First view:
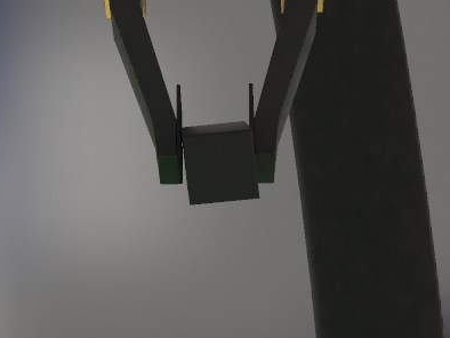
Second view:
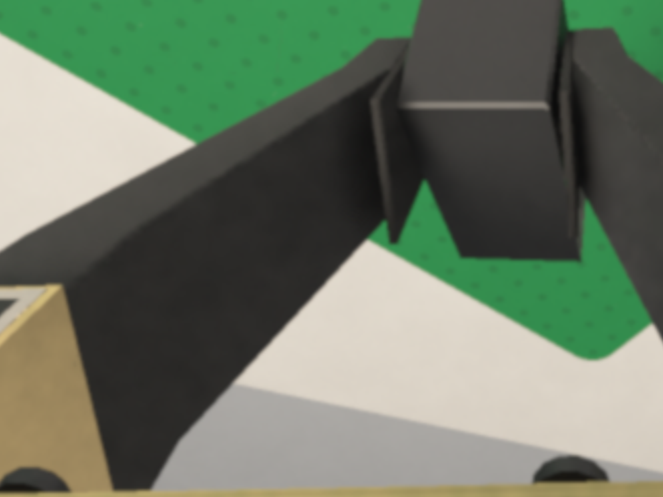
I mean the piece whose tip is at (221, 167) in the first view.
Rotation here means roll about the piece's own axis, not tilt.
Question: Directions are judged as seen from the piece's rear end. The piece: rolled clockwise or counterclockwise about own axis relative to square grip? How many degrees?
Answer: Clockwise, 5 deg

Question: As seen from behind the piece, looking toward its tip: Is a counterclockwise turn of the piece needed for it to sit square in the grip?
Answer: Yes
